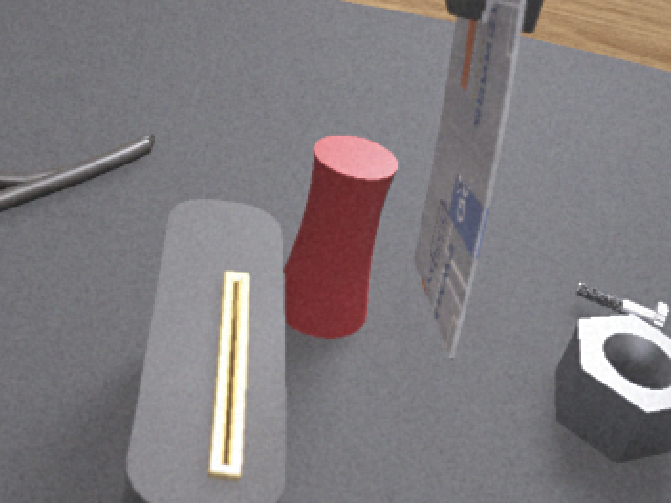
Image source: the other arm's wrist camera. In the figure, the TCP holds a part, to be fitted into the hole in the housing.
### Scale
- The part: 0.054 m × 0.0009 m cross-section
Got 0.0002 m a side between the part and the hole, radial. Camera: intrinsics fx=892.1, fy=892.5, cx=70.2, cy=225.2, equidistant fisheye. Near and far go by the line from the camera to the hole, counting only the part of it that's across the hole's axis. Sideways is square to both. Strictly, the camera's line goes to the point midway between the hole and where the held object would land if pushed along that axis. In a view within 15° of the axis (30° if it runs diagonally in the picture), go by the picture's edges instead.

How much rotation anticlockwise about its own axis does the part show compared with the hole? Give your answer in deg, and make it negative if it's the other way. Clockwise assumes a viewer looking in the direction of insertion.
-4.6
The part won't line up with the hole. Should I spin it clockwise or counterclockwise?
Spin it 4.6° counterclockwise.
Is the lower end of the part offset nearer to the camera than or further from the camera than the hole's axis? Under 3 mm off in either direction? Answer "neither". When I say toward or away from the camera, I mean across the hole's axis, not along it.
further
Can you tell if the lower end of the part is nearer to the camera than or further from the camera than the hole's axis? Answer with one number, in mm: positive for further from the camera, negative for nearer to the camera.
23
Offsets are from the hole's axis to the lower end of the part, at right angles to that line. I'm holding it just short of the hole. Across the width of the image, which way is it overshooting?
To the right.
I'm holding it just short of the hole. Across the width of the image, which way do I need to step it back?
To the left.
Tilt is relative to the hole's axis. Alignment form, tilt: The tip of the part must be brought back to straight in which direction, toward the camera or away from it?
The tip must be brought back 15.4° away from the camera.
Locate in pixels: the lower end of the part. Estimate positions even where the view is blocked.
(431, 303)
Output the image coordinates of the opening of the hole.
(232, 360)
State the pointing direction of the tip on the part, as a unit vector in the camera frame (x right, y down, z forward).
[-0.08, 0.95, 0.31]
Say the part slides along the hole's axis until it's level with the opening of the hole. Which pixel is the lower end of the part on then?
(418, 338)
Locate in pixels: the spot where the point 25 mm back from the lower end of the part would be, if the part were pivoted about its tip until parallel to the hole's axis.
(465, 200)
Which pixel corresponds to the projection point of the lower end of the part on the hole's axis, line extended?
(240, 322)
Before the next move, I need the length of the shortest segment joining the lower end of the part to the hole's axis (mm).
42
